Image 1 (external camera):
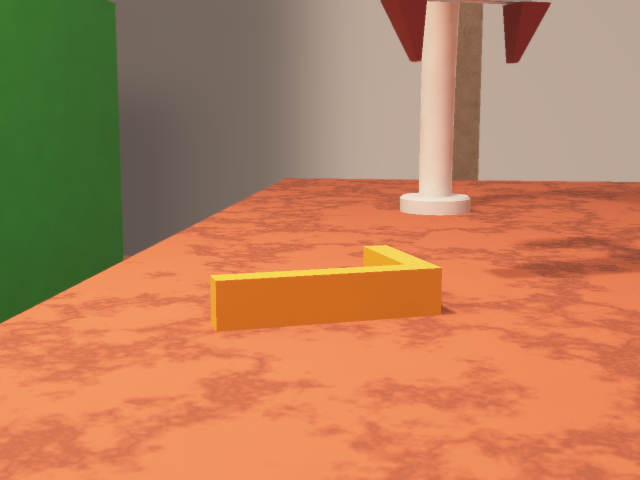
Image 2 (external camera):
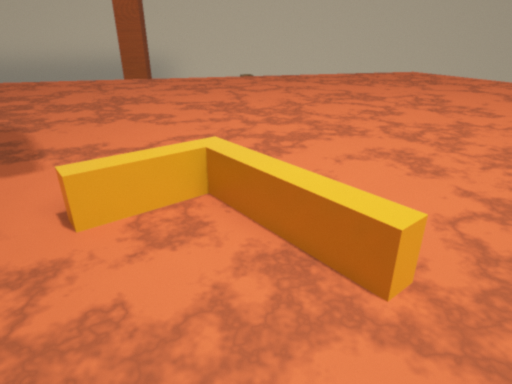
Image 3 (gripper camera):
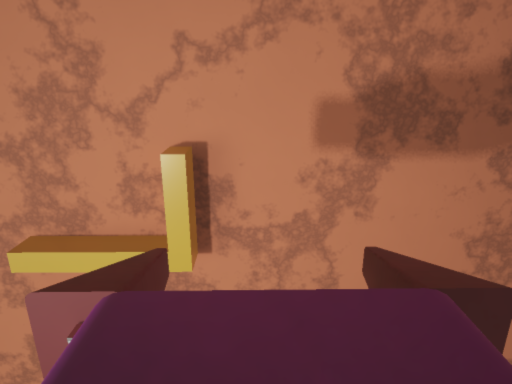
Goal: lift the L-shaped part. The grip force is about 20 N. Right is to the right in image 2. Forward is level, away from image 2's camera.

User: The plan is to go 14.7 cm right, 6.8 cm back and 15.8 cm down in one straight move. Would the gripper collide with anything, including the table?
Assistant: Yes
